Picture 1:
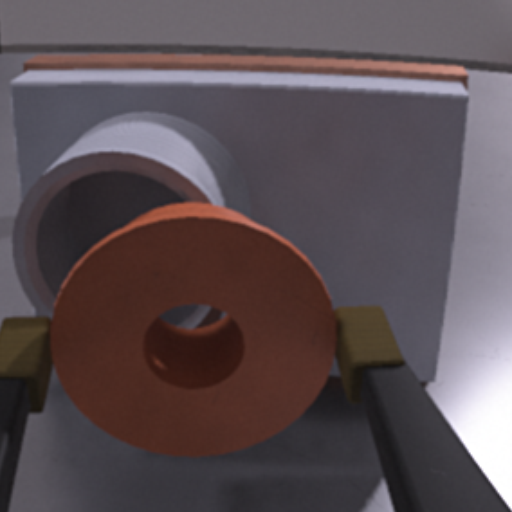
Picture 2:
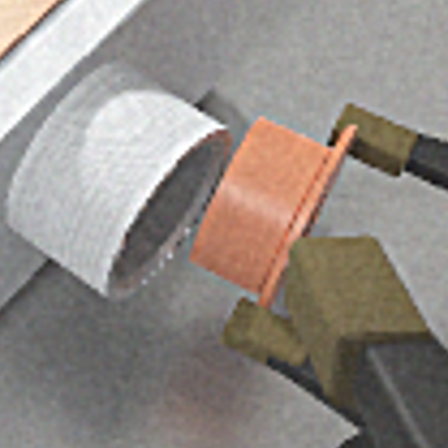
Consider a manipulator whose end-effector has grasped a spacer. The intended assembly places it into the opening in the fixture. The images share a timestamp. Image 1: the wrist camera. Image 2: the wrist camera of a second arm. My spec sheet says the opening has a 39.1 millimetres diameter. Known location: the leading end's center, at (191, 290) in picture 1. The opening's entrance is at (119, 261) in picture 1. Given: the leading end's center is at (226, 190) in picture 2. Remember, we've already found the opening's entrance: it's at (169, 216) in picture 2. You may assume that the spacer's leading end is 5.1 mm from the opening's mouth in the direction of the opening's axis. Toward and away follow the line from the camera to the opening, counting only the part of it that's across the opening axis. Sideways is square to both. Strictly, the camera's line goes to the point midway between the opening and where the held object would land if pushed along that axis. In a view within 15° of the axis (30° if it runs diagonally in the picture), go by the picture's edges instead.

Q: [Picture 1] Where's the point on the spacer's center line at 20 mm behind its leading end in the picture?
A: (193, 344)

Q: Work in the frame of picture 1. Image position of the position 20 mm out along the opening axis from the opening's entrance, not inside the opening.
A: (93, 306)

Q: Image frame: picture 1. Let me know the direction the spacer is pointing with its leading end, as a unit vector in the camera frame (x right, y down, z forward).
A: [-0.05, -0.50, 0.87]

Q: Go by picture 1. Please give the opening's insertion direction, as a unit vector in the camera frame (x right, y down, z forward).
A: [0.14, -0.45, 0.88]

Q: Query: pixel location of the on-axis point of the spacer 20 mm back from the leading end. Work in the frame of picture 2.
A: (303, 226)

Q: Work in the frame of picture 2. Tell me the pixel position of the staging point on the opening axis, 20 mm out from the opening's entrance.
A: (239, 263)

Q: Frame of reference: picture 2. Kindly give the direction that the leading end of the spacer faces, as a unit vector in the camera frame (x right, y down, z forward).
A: [-0.86, -0.44, 0.26]

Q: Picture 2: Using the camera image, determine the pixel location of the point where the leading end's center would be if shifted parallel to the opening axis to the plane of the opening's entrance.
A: (209, 178)

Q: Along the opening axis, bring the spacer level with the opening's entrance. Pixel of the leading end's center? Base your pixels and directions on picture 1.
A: (196, 279)

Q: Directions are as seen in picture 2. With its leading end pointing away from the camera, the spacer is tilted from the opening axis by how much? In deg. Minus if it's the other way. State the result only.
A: -8

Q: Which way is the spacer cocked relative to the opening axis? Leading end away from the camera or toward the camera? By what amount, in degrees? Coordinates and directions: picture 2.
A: Toward, 8°

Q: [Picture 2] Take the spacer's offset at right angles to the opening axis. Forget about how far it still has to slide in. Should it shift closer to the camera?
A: Yes

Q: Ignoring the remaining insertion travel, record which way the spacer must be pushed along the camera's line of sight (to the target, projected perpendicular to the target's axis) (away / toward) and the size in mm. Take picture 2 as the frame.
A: Toward, 10.7 mm

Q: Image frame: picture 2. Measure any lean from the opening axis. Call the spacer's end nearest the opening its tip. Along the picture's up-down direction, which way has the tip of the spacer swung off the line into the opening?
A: Downward

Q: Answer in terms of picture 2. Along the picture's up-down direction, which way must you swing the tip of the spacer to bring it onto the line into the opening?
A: Upward

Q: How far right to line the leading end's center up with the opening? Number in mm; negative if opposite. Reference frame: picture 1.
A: -16.0
